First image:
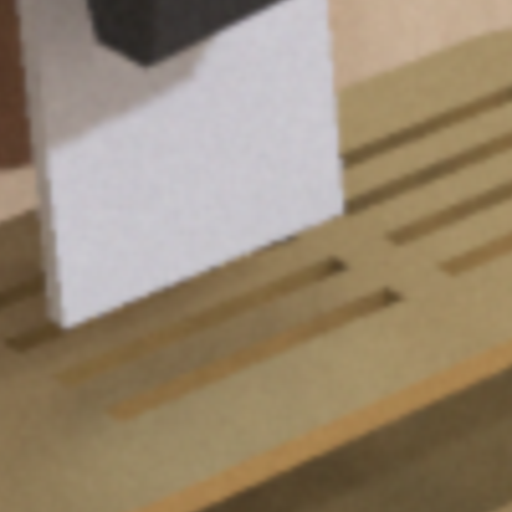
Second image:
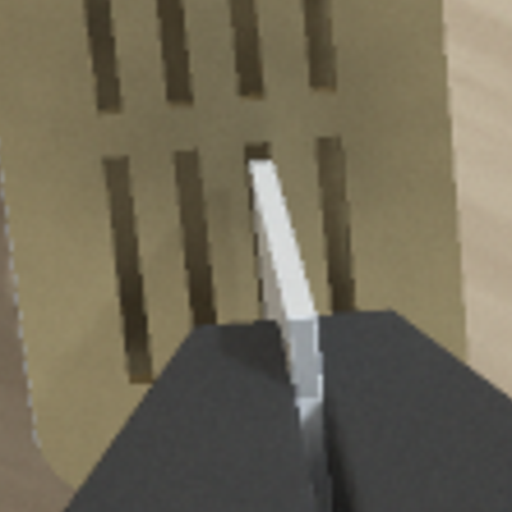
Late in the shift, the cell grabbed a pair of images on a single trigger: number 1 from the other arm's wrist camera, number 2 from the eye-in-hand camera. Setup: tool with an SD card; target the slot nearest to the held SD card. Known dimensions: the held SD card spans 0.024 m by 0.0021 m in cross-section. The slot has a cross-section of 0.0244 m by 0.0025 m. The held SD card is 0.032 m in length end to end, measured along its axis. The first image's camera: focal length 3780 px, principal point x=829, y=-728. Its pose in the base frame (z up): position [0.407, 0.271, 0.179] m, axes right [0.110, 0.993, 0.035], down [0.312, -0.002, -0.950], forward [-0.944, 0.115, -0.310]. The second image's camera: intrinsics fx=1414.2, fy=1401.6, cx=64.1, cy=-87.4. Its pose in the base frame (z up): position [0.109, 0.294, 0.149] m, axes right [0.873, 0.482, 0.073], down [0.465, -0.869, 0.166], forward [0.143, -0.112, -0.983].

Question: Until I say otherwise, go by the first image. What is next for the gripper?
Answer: It's lined up and straight, so slide it straight in.
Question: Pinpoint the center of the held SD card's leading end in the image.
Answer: x=200, y=266
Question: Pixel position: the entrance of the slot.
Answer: x=205, y=320
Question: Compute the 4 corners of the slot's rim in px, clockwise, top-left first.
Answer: x=50, y=375, x=332, y=256, x=352, y=267, x=69, y=388
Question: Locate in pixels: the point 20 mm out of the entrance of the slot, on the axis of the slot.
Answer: x=182, y=68
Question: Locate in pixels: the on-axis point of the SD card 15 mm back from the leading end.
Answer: x=183, y=77
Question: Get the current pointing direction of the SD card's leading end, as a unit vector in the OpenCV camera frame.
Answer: [0.04, 0.97, 0.23]
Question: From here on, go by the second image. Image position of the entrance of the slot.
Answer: x=268, y=259
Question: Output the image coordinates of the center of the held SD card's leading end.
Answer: x=272, y=278
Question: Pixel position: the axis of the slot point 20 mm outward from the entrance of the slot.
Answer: x=291, y=358
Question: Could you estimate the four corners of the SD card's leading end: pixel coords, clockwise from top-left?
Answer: x=249, y=162, x=272, y=160, x=294, y=391, x=273, y=393
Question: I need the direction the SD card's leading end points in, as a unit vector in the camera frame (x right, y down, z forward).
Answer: [0.04, -0.18, 0.98]
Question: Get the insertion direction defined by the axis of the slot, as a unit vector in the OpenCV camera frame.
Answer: [0.04, -0.18, 0.98]
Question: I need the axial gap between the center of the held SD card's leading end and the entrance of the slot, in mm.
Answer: 4 mm
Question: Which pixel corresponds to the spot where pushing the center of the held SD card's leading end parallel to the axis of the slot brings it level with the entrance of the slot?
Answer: x=268, y=259
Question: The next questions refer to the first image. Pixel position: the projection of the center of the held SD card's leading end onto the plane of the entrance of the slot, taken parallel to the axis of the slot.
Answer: x=205, y=320
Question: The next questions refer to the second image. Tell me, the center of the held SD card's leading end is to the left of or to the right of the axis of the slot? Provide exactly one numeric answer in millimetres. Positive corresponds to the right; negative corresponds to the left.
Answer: 0
